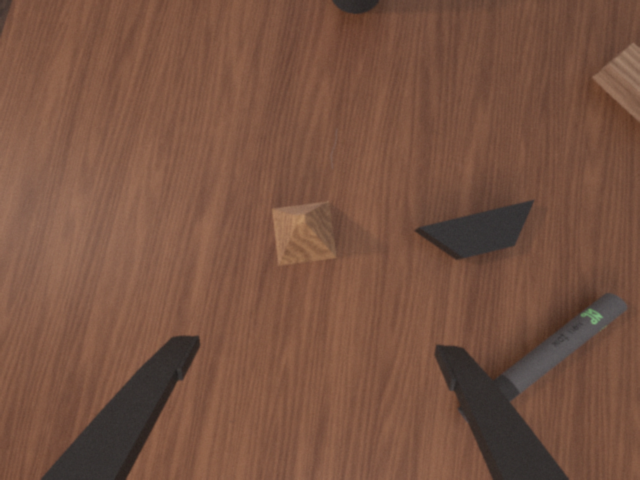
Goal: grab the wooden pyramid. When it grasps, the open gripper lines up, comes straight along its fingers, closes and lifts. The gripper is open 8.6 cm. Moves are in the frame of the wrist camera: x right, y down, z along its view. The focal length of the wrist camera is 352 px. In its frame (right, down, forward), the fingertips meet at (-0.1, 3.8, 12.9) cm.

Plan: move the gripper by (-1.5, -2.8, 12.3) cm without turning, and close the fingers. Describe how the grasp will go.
A finger catches its edge, and pushes it aside.

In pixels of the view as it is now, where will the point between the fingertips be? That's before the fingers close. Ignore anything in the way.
(298, 254)

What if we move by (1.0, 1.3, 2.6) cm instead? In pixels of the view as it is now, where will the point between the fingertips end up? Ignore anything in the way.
(341, 356)

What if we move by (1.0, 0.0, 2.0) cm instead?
(341, 329)

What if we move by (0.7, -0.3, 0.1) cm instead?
(337, 337)

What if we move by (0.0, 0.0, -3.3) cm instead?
(316, 380)

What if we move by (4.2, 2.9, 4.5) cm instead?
(403, 377)

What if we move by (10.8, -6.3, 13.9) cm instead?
(460, 207)

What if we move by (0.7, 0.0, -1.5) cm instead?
(338, 358)
